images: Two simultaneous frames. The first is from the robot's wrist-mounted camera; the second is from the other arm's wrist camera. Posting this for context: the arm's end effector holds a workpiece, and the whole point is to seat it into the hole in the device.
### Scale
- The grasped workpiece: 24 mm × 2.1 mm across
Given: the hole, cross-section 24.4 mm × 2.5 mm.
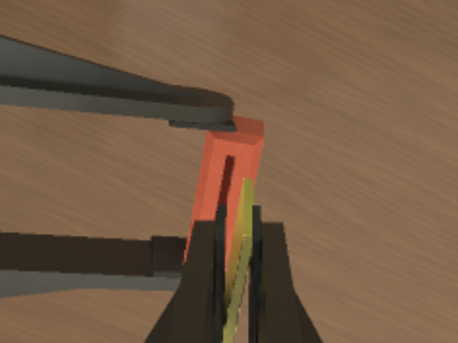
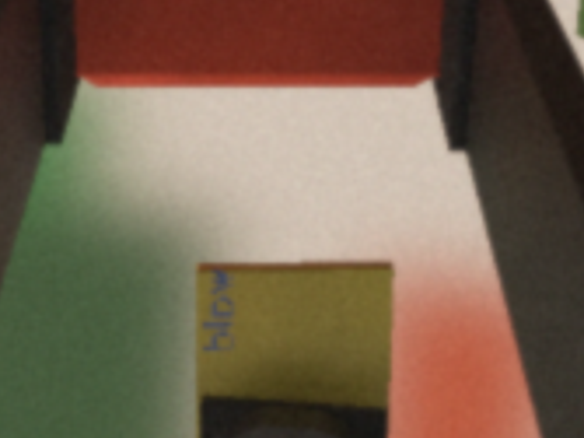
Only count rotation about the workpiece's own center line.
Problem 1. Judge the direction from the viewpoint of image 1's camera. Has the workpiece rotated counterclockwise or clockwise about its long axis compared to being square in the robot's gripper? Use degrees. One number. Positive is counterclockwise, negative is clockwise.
-8.7
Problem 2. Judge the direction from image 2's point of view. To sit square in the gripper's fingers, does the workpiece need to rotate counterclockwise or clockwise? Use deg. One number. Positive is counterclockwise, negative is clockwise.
-8.7
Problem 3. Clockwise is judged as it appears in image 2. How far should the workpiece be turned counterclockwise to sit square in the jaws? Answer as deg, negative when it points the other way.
-8.7
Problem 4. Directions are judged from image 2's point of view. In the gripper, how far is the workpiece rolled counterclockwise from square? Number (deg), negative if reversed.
8.7
